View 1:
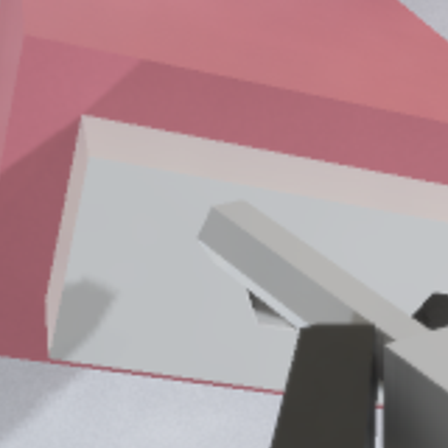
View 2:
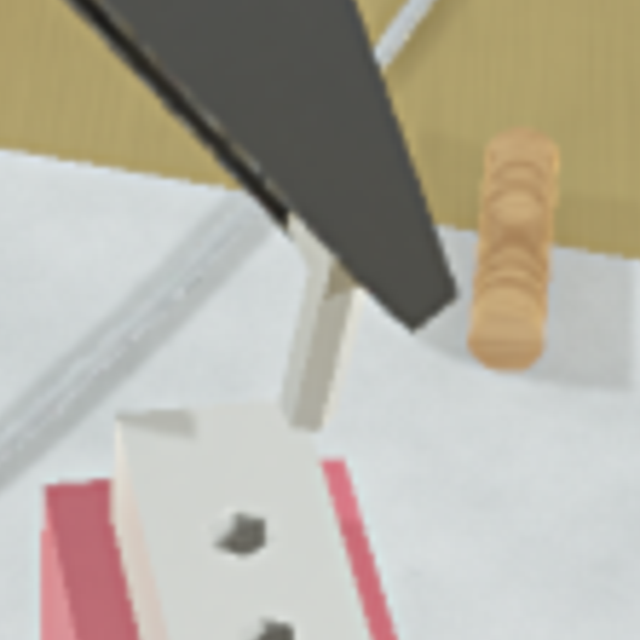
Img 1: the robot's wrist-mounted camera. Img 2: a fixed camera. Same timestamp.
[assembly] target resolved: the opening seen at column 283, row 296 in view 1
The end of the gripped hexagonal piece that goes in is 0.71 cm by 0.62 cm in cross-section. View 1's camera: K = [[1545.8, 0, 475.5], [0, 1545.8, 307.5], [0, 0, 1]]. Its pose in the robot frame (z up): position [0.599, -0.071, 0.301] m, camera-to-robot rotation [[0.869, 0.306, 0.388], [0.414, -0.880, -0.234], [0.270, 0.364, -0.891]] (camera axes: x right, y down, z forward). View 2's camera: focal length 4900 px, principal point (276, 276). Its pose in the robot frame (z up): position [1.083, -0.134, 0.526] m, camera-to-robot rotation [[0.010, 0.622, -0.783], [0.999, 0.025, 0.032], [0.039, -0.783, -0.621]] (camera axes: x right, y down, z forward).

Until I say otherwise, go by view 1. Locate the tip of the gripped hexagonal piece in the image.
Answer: (227, 229)
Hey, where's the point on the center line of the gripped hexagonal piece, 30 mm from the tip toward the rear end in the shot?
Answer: (388, 349)
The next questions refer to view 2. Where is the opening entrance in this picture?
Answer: (239, 532)
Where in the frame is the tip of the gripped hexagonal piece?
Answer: (307, 409)
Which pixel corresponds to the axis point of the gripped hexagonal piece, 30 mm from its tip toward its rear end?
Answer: (337, 281)
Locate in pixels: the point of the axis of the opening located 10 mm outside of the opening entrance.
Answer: (242, 468)
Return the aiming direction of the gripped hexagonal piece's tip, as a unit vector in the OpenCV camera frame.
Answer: [-0.11, 0.51, 0.85]
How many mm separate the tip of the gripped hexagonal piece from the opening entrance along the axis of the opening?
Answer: 10 mm
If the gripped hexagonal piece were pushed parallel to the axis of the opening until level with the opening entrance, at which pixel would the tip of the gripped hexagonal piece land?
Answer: (304, 472)
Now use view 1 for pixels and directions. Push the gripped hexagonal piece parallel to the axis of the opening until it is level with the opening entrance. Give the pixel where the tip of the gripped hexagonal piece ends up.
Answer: (215, 200)
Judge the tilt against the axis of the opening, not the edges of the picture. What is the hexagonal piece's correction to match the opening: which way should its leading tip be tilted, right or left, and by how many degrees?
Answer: Right, 18 degrees
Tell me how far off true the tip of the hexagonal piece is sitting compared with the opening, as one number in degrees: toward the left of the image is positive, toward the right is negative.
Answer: 18°
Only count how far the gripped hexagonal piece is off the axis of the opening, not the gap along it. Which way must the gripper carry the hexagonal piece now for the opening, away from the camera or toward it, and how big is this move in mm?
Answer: Away from the camera, 13 mm.
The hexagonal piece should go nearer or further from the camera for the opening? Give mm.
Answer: Further, 13 mm.
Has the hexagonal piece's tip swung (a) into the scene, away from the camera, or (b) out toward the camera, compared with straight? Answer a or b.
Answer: b
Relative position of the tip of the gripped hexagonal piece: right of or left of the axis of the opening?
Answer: Left
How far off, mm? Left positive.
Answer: 3 mm
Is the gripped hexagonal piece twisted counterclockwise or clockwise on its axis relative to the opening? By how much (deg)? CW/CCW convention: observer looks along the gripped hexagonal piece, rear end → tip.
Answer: Counterclockwise, 15°
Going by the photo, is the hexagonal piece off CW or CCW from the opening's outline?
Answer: It's off 15° CCW.
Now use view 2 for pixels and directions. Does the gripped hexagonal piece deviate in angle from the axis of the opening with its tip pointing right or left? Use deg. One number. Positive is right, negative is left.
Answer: -5
